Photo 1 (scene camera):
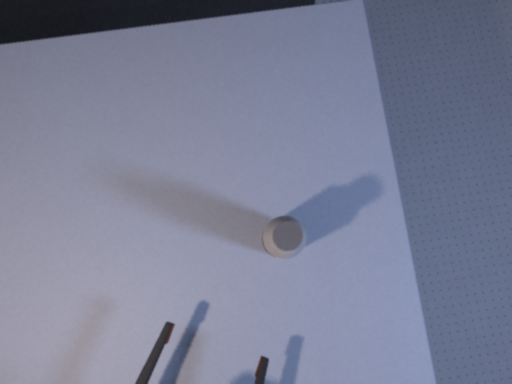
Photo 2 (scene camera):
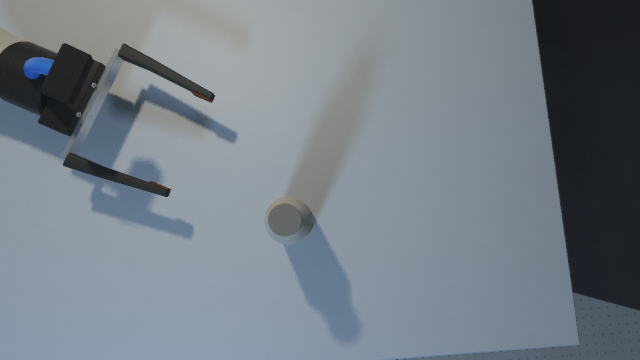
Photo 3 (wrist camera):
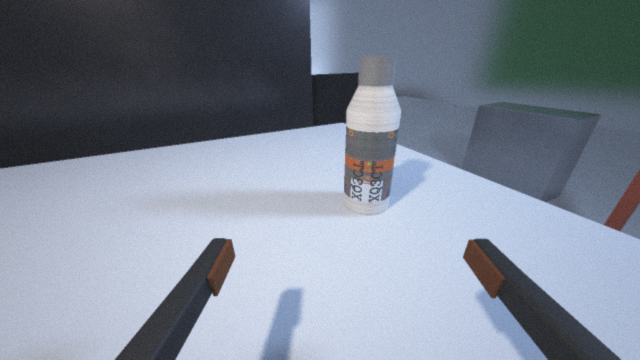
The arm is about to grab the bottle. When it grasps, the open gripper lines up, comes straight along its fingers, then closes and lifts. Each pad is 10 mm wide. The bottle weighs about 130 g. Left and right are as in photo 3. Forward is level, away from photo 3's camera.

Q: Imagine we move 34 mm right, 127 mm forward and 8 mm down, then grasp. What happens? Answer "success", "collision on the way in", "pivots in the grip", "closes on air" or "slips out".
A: success

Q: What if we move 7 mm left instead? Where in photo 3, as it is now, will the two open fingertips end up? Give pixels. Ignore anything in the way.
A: (219, 247) and (449, 248)

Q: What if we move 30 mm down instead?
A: (244, 293) and (449, 294)
